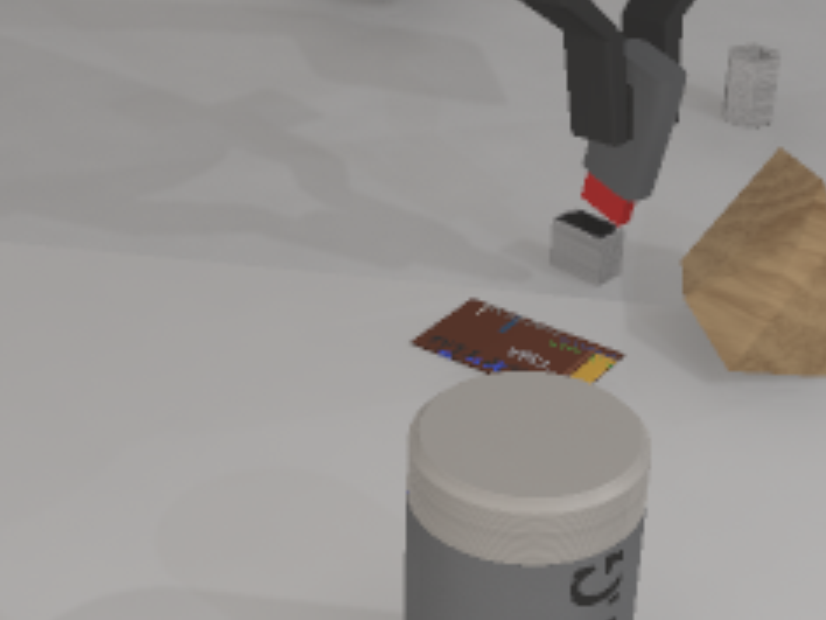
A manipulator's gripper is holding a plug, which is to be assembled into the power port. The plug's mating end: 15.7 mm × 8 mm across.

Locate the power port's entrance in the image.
(588, 223)
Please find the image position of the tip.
(608, 208)
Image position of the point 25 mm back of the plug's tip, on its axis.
(629, 138)
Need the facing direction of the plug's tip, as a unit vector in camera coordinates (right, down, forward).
[-0.26, 0.72, 0.64]
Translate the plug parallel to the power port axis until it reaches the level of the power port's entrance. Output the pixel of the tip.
(605, 246)
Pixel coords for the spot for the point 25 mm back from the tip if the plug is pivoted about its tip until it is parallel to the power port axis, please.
(615, 128)
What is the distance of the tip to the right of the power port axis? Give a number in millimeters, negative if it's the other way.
5
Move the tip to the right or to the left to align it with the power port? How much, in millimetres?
Left, 5 mm
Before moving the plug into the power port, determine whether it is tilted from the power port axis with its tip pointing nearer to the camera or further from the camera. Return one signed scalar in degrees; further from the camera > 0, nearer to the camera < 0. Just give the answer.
10
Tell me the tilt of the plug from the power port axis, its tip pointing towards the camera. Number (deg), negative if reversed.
-10
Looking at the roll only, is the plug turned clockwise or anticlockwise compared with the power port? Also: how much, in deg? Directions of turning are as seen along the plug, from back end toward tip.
Can't tell exactly from this view: somewhere between 25° clockwise and 5° anticlockwise. A closer look or another angle would help.
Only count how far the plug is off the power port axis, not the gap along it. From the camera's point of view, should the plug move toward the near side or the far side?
Toward the far side.
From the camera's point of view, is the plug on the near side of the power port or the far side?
The near side.
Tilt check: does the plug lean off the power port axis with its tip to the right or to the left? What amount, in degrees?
Left, 9°
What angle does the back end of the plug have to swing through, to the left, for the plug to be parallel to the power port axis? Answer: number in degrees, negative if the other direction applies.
9
